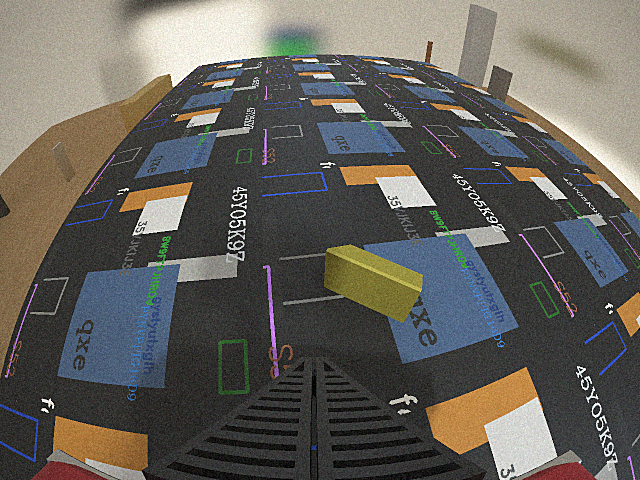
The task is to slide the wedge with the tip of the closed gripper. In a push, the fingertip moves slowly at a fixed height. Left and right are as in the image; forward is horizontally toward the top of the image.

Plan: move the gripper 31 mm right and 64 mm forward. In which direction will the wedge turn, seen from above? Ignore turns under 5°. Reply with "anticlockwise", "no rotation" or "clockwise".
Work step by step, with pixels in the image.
The push goes from (314, 367) to (368, 257).
In the image, it goes mostly up.
The center of mass is at (375, 277).
The push's line passes left of the center of mass.
Pushing up, left of the center of mass, turns it clockwise.
Answer: clockwise

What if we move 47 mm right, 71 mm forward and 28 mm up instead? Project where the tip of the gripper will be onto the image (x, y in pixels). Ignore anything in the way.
(405, 213)

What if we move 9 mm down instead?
(314, 373)
